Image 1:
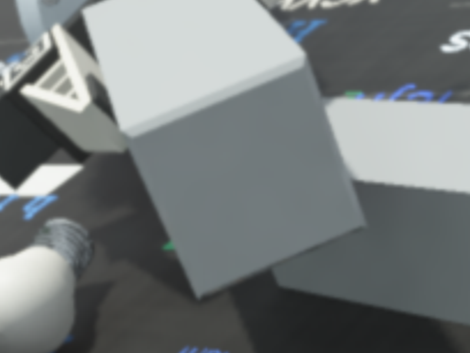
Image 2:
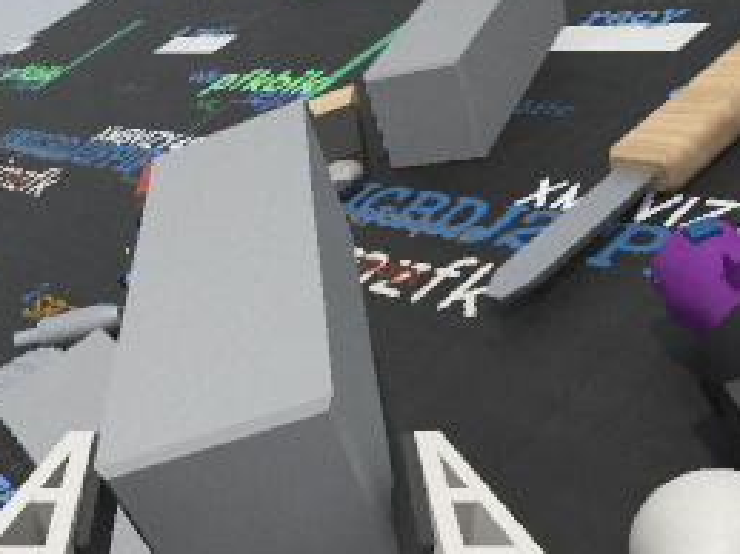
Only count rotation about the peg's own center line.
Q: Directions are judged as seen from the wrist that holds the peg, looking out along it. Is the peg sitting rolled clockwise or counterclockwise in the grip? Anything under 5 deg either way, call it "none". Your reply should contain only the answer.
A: Counterclockwise

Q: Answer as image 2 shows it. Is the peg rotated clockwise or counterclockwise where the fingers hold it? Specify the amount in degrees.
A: Counterclockwise, 22 deg

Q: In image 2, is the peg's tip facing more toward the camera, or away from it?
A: Away

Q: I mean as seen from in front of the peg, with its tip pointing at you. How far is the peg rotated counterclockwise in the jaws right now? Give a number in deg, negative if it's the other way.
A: -22

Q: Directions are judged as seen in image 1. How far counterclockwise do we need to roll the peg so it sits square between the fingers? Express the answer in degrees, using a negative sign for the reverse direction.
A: 22
